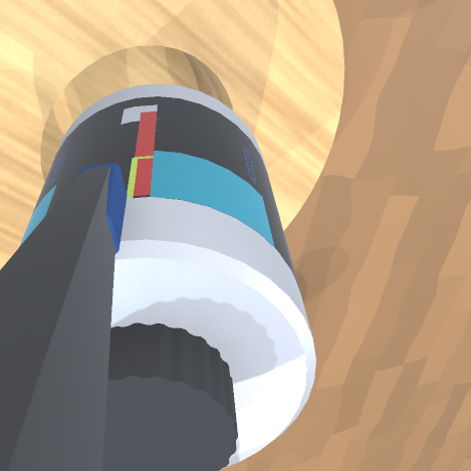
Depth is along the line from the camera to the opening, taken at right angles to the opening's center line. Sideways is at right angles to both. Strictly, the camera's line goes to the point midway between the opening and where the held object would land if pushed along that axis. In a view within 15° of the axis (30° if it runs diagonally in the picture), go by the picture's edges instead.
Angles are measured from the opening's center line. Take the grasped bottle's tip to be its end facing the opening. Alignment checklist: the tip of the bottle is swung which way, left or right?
right

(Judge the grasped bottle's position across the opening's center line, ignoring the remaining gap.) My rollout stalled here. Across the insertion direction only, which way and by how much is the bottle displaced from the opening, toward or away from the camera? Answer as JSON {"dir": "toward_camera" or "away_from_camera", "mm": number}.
{"dir": "away_from_camera", "mm": 1}

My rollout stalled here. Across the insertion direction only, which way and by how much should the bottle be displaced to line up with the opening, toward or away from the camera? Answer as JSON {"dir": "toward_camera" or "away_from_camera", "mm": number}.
{"dir": "toward_camera", "mm": 1}

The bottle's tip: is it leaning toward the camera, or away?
away

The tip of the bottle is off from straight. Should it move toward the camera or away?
toward

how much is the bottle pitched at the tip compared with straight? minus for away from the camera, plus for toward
-12°

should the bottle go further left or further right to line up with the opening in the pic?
further right
